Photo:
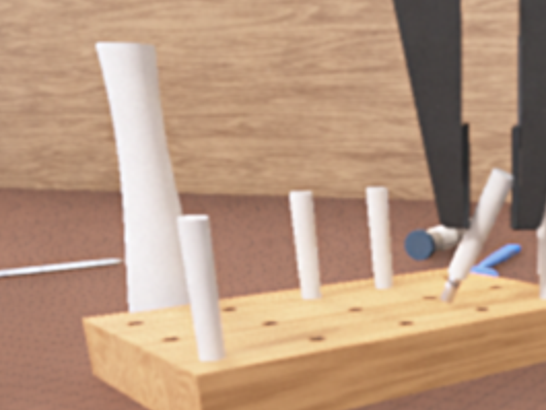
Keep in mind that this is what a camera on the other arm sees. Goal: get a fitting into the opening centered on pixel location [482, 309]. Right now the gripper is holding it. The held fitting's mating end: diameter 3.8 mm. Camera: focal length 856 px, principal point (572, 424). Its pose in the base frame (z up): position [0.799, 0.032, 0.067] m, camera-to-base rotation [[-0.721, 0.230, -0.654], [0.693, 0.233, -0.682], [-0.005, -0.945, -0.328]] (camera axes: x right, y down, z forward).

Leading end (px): (446, 300)
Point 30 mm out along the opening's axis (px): (478, 205)
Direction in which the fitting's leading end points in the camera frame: [-0.46, 0.80, 0.39]
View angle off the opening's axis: 79°
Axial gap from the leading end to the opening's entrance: 3 mm
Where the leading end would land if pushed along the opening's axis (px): (446, 309)
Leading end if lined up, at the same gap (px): (481, 299)
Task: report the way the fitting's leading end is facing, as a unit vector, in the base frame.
[0.26, -0.39, -0.88]
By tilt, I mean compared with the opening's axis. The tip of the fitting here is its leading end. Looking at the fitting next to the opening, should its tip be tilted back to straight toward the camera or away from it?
Its tip should be tilted back toward the camera.
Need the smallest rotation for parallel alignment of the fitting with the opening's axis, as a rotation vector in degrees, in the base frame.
[23, 16, 0]
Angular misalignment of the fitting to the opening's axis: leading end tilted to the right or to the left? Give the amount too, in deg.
Left, 26°
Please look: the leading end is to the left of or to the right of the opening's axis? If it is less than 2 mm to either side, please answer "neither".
Left
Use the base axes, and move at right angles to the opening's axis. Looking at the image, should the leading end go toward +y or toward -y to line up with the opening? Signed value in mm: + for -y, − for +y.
-7
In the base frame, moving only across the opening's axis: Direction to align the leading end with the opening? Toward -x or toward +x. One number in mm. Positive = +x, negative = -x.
-8
